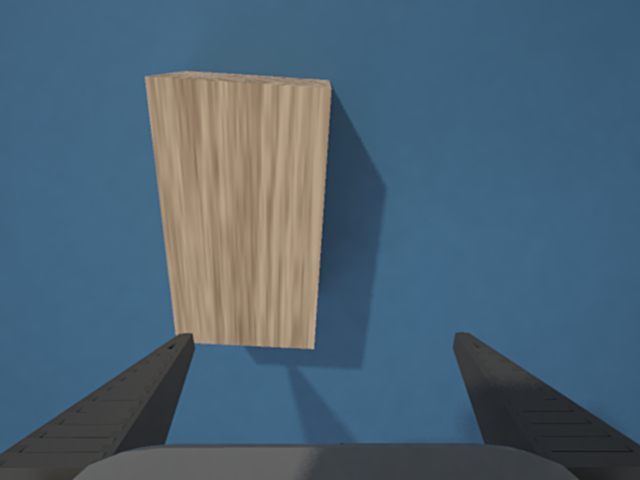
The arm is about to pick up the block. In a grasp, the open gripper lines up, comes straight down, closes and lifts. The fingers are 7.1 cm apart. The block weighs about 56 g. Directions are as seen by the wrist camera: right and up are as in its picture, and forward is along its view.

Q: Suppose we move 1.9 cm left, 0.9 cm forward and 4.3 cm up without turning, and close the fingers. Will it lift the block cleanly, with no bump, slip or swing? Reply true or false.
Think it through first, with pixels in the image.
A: Open fingertips: (137, 189) and (377, 188)
Their height above the table: 1.4 cm
Way in: clear.
The fingers overlap it by 1.6 cm from their tips.
Width at the pads: 4.2 cm
Once gripped, the pads press on it head-on.
Weight: about 56 g
Center of mass: (251, 213), 0.7 cm horizontally from the middle of where it's gripped
The pads can hold that.
Answer: true

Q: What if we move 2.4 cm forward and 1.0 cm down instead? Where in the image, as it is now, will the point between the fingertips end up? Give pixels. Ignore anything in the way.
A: (322, 351)

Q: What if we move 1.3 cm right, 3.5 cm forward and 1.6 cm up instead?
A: (358, 272)

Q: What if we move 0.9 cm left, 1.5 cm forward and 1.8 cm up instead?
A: (295, 269)
